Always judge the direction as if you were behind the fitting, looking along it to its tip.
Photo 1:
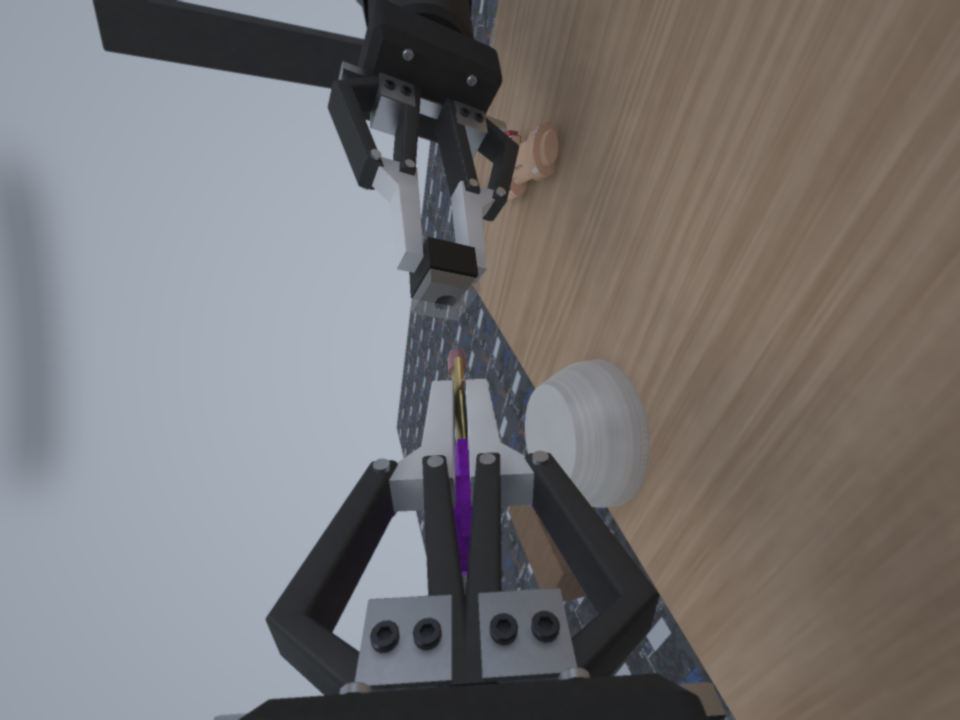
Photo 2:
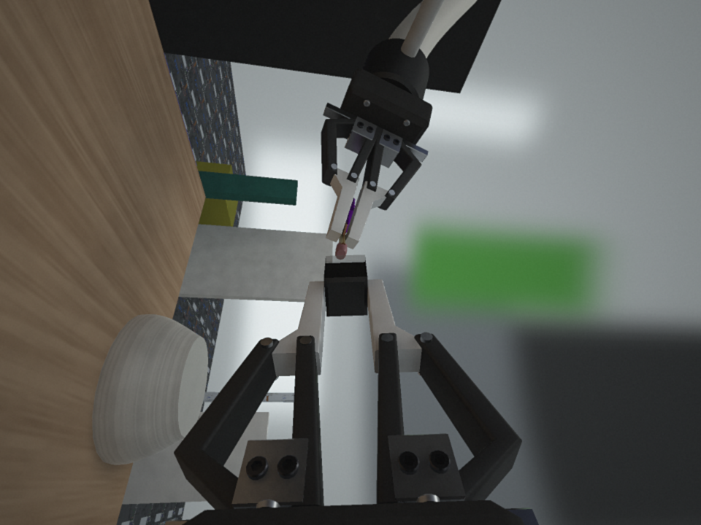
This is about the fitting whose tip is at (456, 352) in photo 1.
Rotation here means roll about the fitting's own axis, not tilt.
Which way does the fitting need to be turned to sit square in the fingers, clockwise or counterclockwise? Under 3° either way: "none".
counterclockwise
